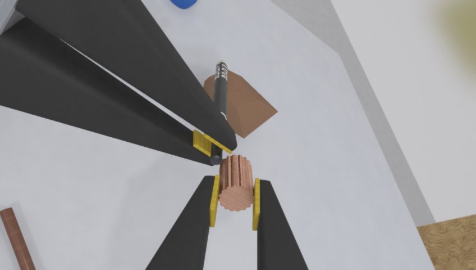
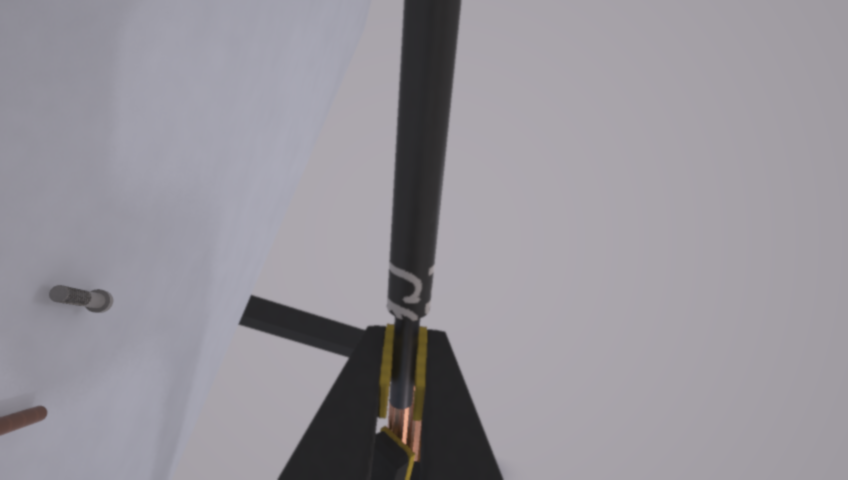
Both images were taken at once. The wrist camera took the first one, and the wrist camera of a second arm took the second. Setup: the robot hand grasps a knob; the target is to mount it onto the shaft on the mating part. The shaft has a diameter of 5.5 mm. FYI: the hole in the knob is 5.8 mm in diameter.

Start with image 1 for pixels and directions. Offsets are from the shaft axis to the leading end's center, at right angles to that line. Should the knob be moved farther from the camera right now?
No
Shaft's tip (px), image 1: (216, 161)
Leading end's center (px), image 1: (235, 167)
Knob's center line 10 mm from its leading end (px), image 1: (235, 182)
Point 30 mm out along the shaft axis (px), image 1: (213, 212)
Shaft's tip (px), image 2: (400, 403)
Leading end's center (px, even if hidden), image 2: (419, 383)
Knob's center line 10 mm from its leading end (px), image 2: (416, 412)
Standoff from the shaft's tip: 0.8 mm
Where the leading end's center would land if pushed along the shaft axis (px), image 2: (419, 380)
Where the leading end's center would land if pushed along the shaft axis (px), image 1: (235, 165)
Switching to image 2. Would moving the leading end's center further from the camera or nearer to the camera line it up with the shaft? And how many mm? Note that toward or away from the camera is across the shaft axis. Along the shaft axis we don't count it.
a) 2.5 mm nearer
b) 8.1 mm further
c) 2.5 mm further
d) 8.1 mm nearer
d
